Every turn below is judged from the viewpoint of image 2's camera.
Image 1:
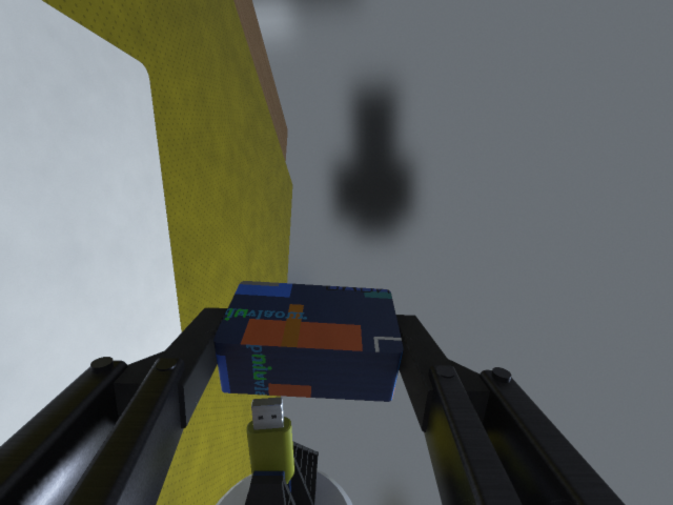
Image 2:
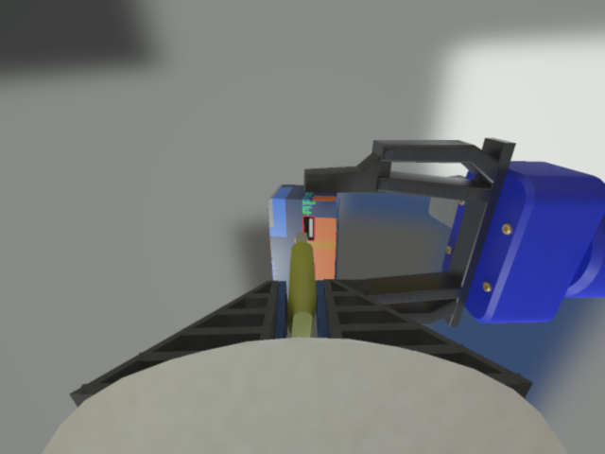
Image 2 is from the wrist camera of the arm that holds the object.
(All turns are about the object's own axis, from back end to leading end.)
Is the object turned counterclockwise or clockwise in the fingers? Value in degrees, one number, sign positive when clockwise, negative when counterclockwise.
6
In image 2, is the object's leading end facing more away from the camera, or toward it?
away
